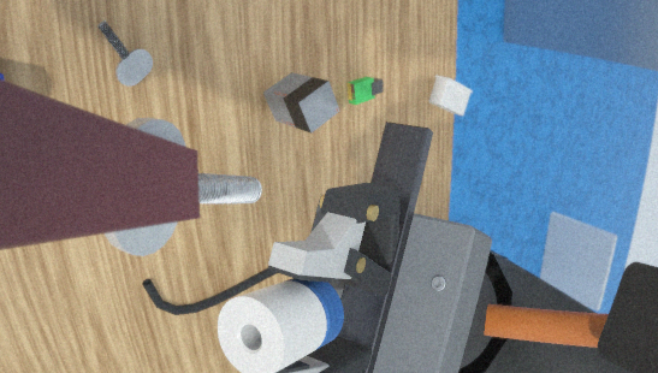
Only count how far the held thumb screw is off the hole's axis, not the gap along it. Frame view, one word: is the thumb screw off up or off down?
up
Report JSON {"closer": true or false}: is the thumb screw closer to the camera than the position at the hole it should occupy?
{"closer": true}
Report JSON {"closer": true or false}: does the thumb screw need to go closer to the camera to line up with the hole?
{"closer": false}
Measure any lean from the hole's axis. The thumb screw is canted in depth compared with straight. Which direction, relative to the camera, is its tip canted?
Away from the camera
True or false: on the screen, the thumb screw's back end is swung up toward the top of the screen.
True
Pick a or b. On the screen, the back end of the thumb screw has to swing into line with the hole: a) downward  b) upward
a
